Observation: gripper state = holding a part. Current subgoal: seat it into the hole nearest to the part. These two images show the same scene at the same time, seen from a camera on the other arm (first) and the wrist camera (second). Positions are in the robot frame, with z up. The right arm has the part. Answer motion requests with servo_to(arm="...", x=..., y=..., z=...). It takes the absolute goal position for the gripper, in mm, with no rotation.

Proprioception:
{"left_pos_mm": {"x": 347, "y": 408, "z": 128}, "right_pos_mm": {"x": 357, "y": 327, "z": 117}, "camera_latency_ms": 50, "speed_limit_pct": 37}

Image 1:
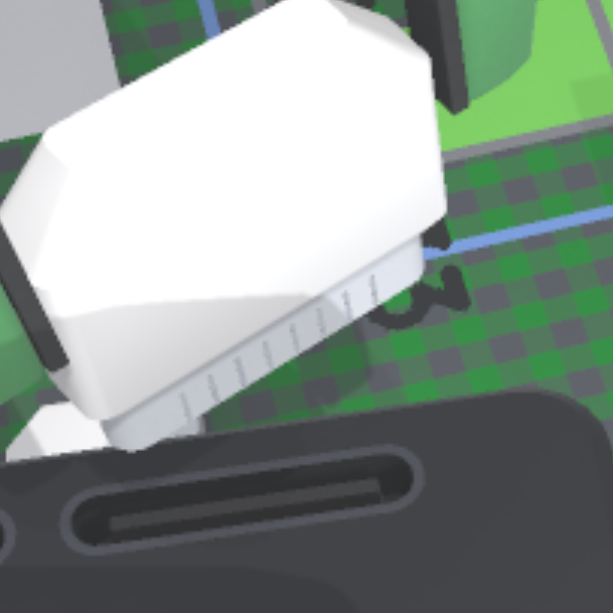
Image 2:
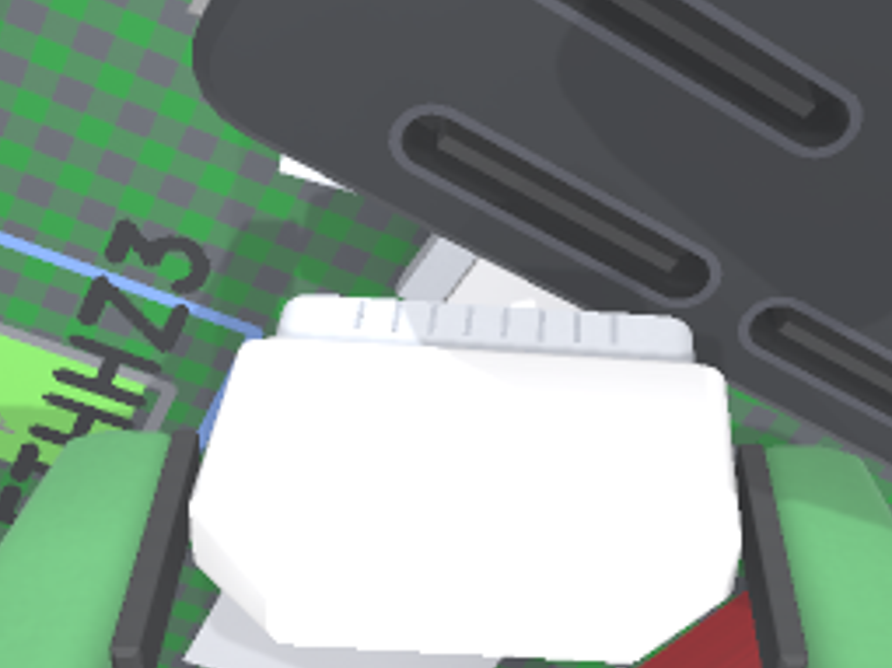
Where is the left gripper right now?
{"x": 347, "y": 408, "z": 128}
